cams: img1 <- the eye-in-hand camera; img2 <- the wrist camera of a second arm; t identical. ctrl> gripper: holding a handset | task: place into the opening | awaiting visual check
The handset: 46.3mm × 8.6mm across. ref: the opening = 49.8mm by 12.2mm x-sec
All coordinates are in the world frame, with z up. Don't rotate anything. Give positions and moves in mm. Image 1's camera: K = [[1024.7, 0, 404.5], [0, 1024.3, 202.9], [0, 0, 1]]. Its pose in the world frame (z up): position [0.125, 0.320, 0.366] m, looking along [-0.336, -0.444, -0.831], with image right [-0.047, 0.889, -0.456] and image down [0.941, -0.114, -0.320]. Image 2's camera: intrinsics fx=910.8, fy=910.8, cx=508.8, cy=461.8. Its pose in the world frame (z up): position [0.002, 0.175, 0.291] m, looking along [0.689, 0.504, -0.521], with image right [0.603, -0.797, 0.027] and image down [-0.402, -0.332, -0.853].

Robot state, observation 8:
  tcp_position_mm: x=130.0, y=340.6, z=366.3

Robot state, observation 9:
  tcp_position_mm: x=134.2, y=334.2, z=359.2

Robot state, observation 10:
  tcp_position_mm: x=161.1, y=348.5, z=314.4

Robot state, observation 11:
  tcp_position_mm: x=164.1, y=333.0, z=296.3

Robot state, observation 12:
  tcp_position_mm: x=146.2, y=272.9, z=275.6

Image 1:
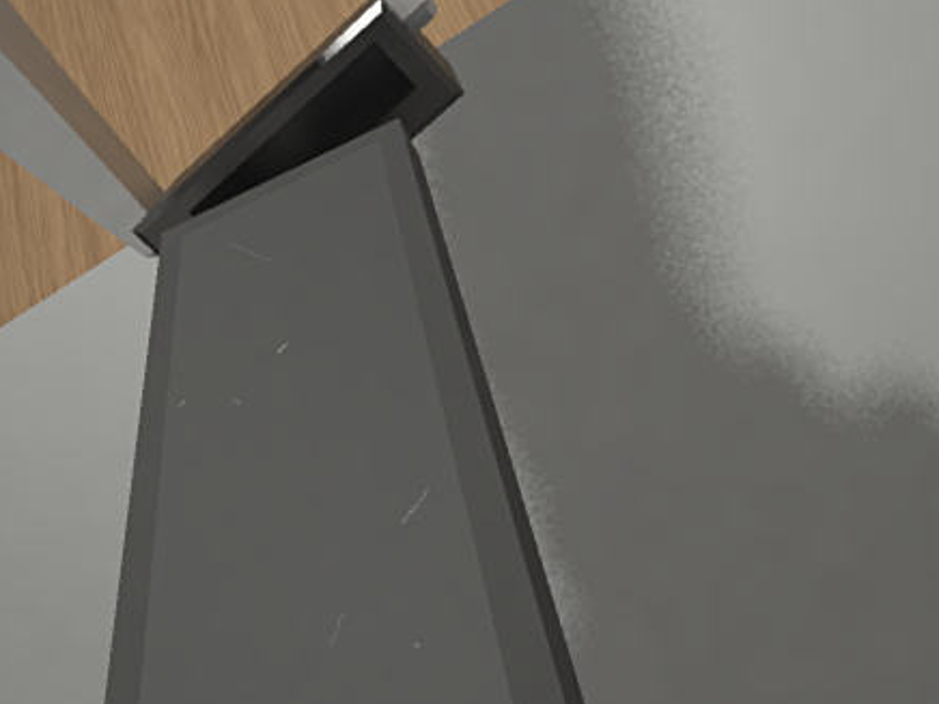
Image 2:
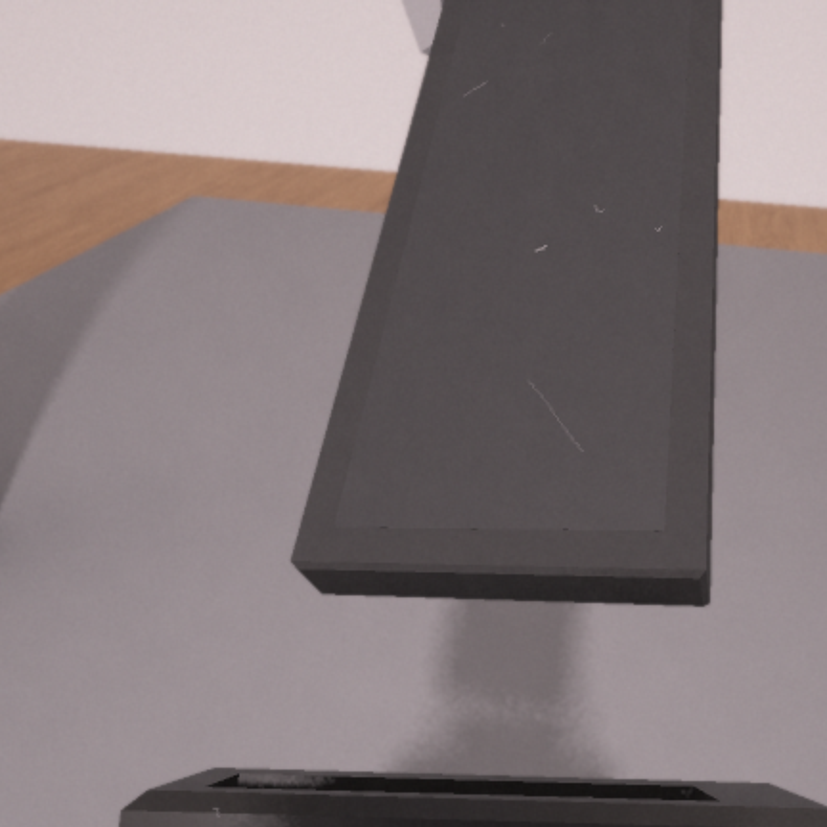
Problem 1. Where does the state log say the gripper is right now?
x=146.2, y=272.9, z=275.6
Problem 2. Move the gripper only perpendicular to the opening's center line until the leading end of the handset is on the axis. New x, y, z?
x=143.6, y=273.9, z=277.1
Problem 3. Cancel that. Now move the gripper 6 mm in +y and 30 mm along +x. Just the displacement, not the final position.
x=30.0, y=6.0, z=0.0
